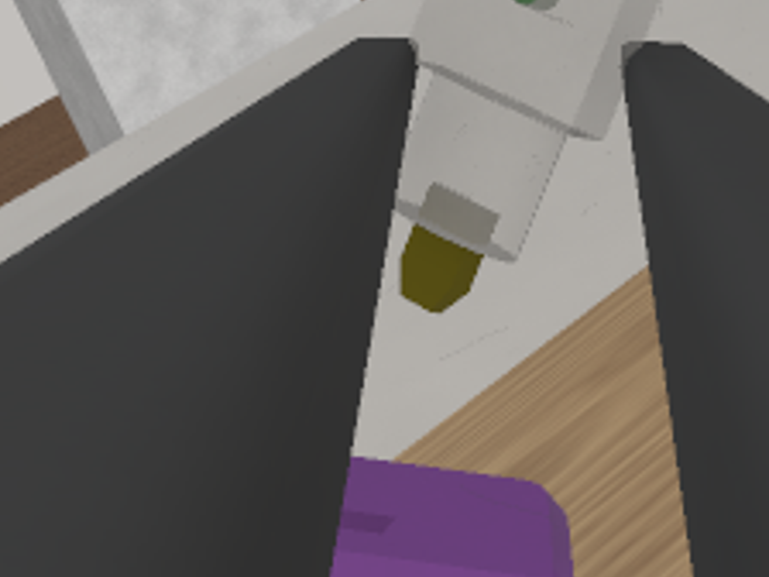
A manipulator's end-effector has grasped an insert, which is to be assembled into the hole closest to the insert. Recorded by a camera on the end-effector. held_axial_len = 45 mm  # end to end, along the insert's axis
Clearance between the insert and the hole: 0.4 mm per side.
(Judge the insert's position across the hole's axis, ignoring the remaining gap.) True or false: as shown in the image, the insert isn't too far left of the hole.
True
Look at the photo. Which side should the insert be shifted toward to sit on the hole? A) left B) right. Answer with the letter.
A
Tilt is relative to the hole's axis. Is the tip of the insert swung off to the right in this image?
No.
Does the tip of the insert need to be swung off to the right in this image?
Yes.
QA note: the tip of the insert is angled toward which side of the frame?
Left
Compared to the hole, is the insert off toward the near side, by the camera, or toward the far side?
Toward the far side, 5.4 mm.
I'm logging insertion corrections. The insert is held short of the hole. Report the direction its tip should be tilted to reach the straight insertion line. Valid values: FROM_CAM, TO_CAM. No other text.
FROM_CAM
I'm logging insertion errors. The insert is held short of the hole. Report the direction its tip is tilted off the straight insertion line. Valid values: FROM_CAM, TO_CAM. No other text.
TO_CAM
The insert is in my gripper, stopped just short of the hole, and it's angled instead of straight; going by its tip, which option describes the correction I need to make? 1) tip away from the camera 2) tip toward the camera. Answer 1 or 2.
1
